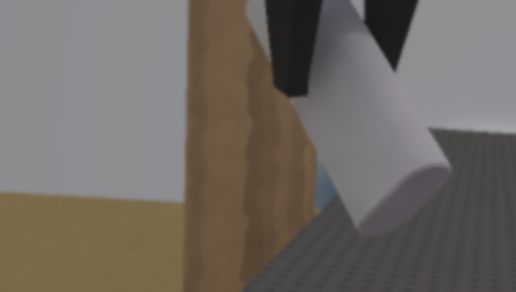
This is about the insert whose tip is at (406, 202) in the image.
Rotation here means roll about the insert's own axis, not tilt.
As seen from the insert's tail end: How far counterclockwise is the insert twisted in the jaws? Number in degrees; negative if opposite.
19
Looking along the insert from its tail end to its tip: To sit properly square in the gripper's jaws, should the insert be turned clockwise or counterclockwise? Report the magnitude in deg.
Clockwise, 19°
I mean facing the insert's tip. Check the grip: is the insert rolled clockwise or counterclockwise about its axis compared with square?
Clockwise
